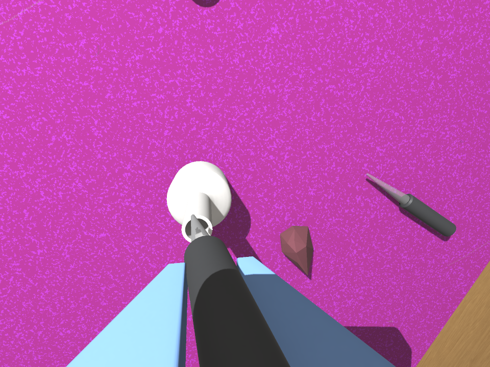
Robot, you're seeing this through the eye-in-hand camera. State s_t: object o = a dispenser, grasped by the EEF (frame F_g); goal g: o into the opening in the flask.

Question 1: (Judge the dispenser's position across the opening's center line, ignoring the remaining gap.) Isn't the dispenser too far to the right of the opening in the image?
No

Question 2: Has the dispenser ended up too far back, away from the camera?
No

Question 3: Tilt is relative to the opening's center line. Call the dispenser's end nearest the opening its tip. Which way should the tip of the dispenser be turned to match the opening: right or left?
Right

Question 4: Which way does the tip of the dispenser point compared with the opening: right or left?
Left

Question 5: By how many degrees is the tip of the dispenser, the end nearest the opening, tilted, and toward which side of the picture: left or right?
7° to the left

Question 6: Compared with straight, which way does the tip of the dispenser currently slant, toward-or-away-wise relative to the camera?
Away from the camera
